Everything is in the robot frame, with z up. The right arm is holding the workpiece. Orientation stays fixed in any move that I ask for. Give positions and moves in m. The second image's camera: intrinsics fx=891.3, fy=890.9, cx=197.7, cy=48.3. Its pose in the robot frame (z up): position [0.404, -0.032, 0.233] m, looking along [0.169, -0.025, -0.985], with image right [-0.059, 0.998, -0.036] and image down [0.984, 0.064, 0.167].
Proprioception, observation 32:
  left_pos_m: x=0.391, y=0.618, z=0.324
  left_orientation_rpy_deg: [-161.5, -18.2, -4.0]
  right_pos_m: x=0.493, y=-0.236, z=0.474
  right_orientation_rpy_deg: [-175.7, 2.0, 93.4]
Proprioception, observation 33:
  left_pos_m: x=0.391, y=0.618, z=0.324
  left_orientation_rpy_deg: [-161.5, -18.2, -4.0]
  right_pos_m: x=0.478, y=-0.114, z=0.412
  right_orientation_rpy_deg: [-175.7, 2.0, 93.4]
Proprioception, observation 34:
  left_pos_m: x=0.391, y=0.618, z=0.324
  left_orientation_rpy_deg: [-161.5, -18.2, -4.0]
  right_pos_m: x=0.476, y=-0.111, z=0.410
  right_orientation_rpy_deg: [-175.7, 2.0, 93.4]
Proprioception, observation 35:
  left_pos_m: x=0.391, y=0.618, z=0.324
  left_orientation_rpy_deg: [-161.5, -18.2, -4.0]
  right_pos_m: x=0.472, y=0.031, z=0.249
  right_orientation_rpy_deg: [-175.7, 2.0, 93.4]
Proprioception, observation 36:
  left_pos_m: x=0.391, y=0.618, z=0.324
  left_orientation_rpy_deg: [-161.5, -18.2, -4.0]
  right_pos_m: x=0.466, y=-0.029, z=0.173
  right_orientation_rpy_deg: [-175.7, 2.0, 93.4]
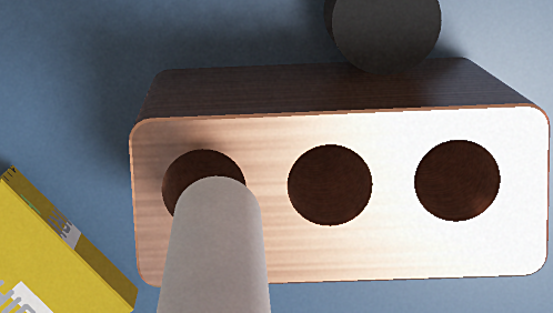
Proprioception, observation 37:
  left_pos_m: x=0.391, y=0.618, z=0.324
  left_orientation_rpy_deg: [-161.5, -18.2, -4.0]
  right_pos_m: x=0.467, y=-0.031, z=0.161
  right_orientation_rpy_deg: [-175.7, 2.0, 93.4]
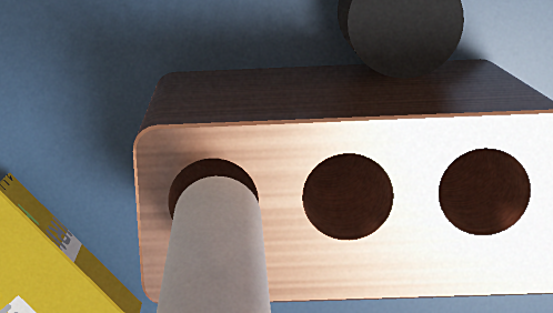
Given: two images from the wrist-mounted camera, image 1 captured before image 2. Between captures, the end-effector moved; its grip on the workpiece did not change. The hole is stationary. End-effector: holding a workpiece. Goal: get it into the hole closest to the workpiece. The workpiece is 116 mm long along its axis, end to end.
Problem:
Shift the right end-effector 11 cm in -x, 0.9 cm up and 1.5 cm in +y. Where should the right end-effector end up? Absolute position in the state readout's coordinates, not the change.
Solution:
x=0.357, y=-0.016, z=0.170

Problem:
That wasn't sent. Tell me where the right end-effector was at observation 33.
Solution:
x=0.478, y=-0.114, z=0.412
